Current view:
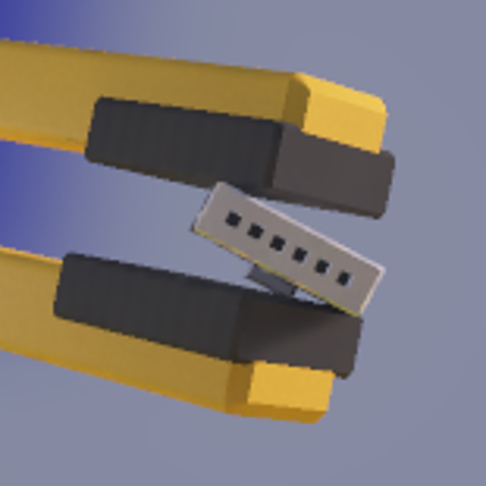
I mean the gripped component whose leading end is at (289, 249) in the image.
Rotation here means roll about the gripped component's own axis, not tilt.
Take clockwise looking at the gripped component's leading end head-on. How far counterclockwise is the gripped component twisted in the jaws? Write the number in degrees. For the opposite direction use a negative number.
-16.5

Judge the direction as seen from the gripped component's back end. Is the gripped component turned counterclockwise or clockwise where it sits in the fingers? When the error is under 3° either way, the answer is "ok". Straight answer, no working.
Counterclockwise
